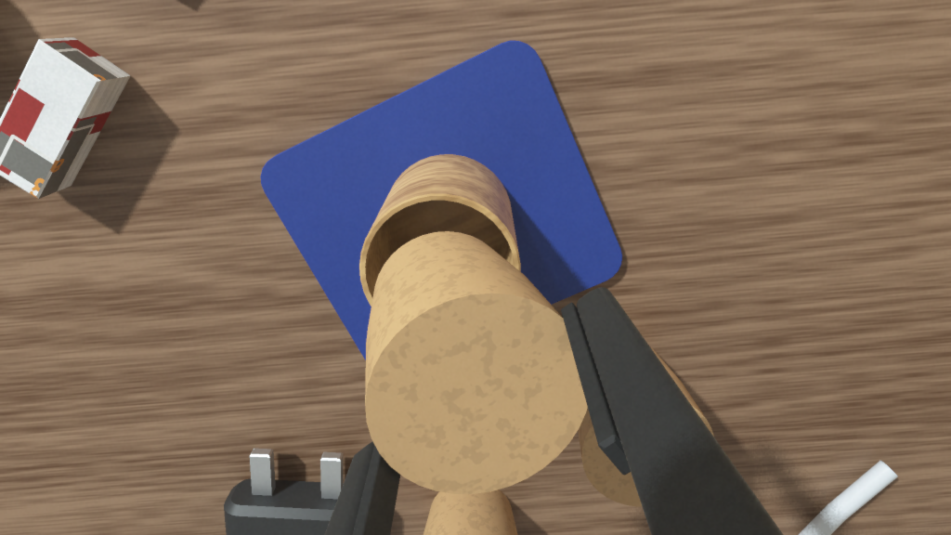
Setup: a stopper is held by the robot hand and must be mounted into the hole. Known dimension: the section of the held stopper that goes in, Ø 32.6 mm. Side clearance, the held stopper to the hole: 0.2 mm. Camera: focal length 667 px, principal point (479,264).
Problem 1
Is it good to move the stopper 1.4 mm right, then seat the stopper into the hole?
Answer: No. That move goes the wrong way. Swing the stopper's tail end 11.4° left, pivoting on its leading end. Move the stopper 1.4 mm left. Then push it straight in.
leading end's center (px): (443,297)
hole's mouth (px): (440,272)
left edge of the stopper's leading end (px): (373,292)
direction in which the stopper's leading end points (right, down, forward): [-0.20, -0.35, 0.92]
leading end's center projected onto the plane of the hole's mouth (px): (446,274)
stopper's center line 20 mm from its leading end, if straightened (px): (437,342)
